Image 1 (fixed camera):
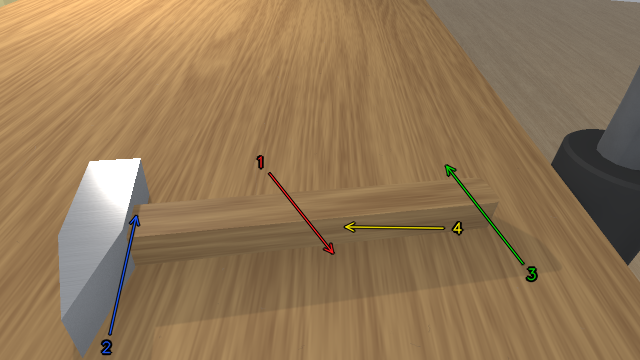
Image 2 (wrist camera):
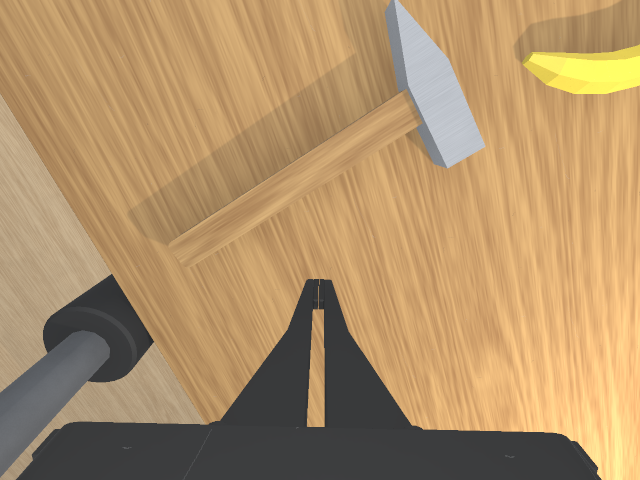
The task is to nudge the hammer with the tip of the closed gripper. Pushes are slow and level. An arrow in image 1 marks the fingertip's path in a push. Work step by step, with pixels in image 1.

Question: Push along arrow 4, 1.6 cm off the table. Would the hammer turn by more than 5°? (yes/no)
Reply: Center of mass: (133, 226)
Path: (443, 228) to (345, 226)
Looking along the push, its line passes 0.1 cm right of the center of mass.
That leaves almost no lever to turn it.
Answer: no
